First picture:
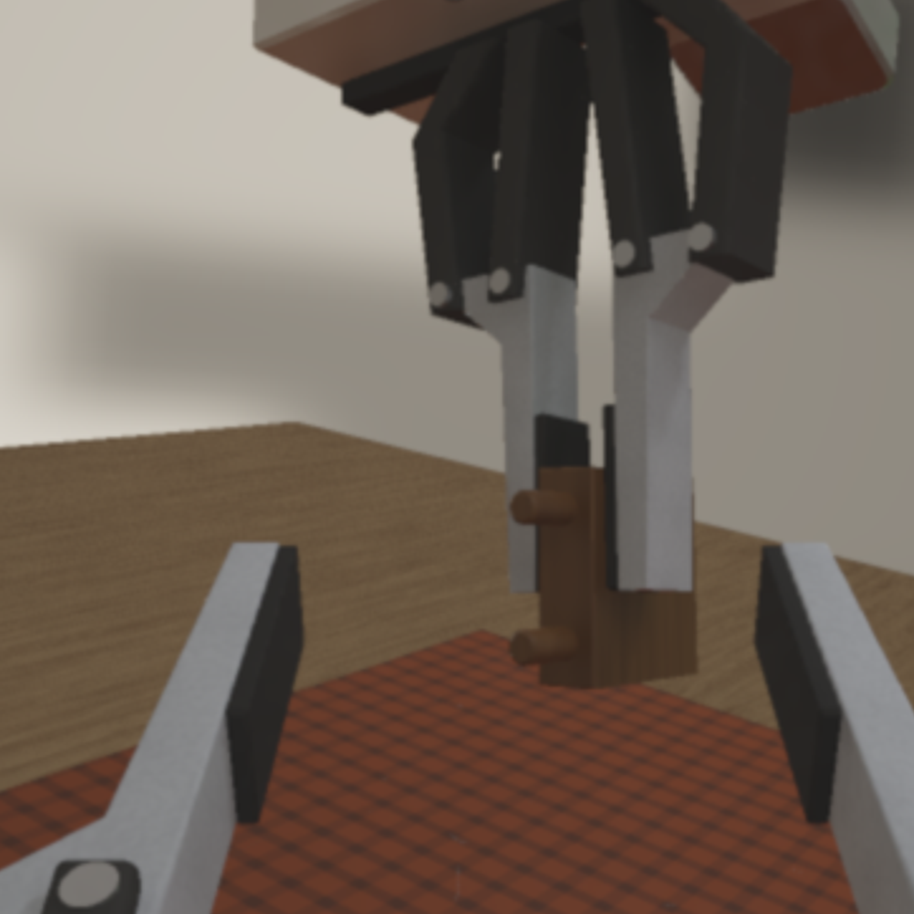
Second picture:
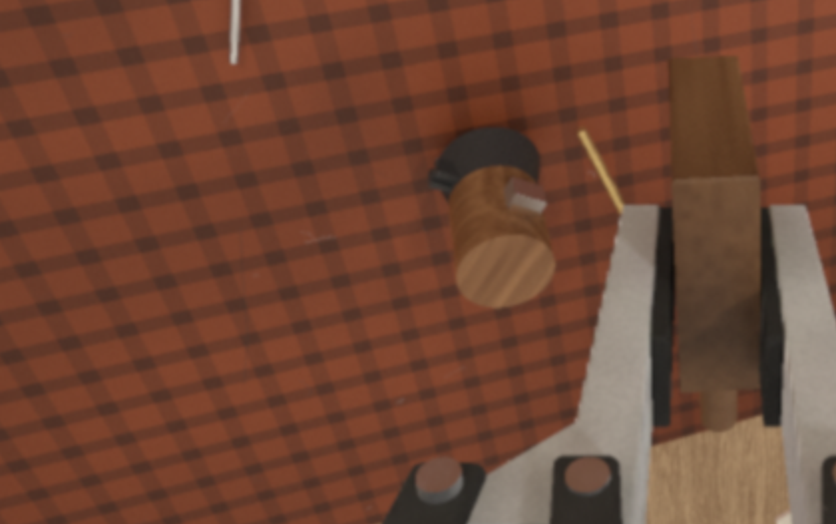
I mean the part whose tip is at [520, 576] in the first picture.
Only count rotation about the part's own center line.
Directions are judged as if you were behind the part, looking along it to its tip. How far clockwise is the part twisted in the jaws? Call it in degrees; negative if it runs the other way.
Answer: -2.5
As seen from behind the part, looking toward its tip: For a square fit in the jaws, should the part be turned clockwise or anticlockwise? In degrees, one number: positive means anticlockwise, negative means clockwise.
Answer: -2.5
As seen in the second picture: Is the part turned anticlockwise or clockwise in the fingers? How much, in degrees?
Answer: Anticlockwise, 2.5°
